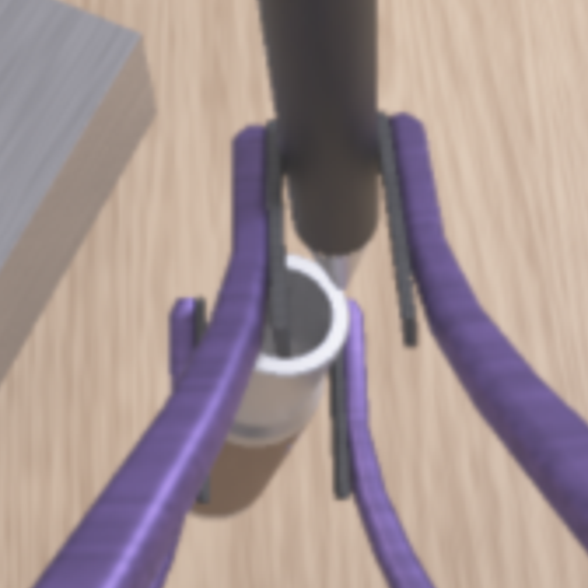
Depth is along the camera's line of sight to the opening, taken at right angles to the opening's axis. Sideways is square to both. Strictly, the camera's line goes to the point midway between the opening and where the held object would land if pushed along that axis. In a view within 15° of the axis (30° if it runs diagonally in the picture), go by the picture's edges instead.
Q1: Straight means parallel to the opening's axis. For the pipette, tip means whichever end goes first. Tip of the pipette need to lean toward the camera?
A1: Yes
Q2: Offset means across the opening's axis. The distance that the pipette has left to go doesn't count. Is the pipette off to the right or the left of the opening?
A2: It's off to the right.
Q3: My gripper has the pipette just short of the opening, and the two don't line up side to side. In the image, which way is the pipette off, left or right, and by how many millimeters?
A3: Right, 4.9 mm
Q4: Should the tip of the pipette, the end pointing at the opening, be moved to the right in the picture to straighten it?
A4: No
